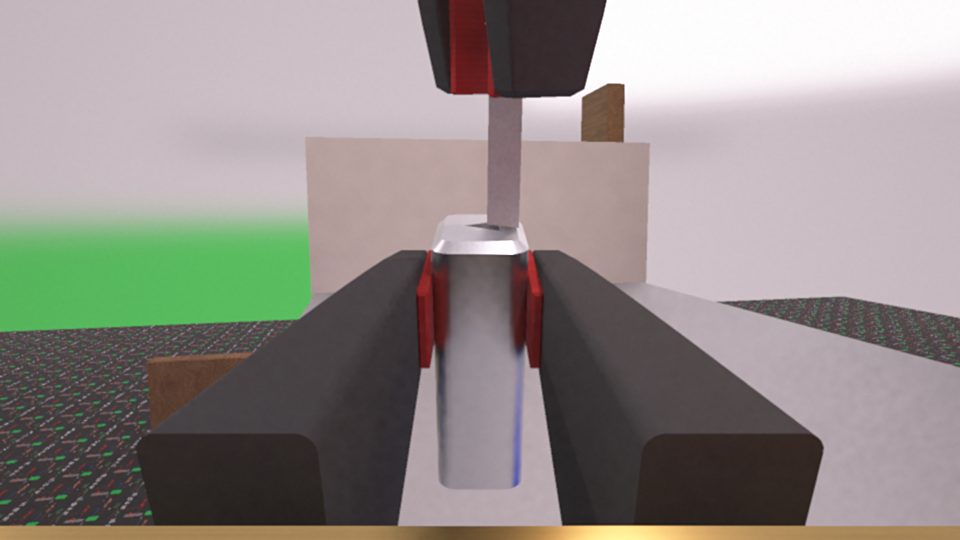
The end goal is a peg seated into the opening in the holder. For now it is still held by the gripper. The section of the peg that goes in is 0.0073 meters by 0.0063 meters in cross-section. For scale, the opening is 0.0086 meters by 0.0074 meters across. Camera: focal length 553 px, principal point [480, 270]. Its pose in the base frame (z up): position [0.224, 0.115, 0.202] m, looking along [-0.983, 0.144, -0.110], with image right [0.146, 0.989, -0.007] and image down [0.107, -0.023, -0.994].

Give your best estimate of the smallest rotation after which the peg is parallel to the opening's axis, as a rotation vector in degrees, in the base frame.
[1, 2, 0]

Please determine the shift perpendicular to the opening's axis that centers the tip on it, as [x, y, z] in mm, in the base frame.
[-0.9, -4.0, 0.1]

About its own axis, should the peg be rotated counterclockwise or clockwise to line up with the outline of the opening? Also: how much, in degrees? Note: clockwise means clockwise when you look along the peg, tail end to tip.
clockwise, 3°

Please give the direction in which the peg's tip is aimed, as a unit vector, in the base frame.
[-0.18, 0.01, -0.98]

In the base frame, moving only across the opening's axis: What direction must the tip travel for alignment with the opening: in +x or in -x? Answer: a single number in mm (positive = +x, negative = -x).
-0.9

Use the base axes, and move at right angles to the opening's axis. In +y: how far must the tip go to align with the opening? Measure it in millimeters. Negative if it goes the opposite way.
-4.0

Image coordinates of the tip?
[506, 224]

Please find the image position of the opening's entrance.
[487, 225]

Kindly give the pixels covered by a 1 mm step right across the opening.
4.7

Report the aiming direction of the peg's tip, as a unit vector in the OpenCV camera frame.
[-0.01, 0.96, 0.29]

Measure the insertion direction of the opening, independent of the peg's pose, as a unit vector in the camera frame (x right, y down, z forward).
[0.00, 0.95, 0.33]

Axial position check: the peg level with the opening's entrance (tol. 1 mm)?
yes

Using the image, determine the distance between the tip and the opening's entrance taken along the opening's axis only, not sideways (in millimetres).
0.3 mm

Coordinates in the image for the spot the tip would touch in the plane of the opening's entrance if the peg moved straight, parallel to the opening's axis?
[506, 225]
